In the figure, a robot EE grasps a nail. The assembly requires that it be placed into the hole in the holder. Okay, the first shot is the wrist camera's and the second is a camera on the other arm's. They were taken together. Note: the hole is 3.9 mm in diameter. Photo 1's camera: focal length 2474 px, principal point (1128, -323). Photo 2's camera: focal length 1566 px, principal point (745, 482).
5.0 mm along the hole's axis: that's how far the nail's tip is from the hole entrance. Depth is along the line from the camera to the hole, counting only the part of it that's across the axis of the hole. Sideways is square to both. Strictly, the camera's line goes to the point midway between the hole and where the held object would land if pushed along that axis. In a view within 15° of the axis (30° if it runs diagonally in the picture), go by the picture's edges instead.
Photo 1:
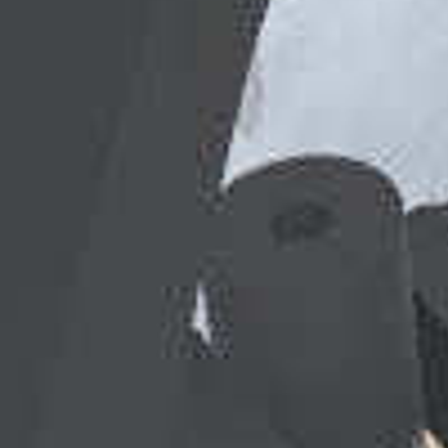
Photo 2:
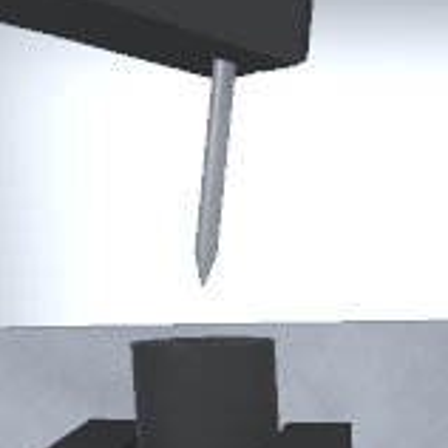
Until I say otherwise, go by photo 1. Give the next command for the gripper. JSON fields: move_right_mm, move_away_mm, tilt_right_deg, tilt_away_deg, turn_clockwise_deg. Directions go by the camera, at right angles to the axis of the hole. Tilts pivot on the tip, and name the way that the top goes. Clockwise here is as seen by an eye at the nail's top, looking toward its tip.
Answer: {"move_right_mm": 2.4, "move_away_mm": -2.9, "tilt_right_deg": -1, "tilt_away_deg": -12, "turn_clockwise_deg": 0}
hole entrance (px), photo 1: (300, 221)
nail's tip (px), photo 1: (250, 140)
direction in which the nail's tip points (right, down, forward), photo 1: [-0.02, 0.95, 0.32]
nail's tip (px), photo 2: (202, 286)
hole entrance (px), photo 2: (203, 341)
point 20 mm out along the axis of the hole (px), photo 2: (190, 126)
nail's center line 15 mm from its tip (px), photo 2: (217, 133)
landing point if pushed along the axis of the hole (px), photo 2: (205, 338)
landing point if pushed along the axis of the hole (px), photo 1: (258, 199)
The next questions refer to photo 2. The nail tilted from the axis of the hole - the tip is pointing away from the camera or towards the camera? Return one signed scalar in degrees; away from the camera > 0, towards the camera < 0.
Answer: -8
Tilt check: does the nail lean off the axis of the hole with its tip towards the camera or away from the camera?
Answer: towards
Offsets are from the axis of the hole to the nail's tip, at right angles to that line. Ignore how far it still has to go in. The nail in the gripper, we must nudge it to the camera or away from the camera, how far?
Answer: To the camera, 4 mm.
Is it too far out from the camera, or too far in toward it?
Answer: Too far out from the camera, 4 mm.
